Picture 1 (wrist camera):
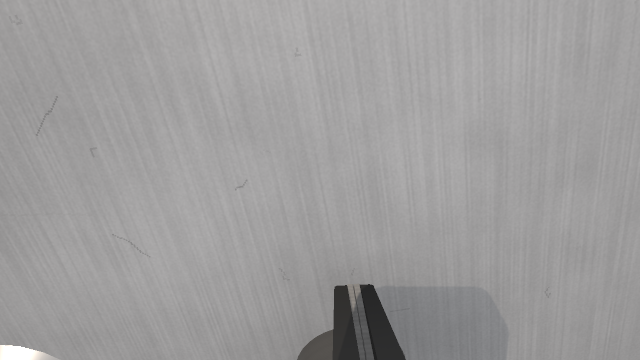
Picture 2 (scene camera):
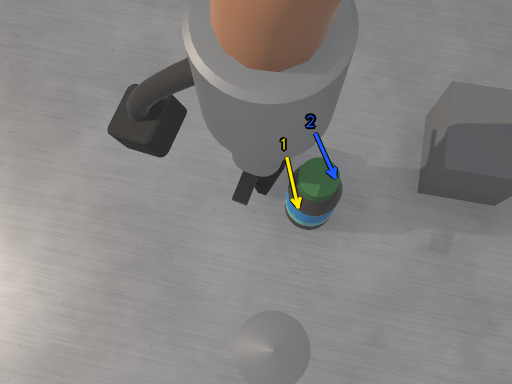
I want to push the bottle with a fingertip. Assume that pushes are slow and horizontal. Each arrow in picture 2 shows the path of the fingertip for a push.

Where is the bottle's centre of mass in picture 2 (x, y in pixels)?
(312, 194)
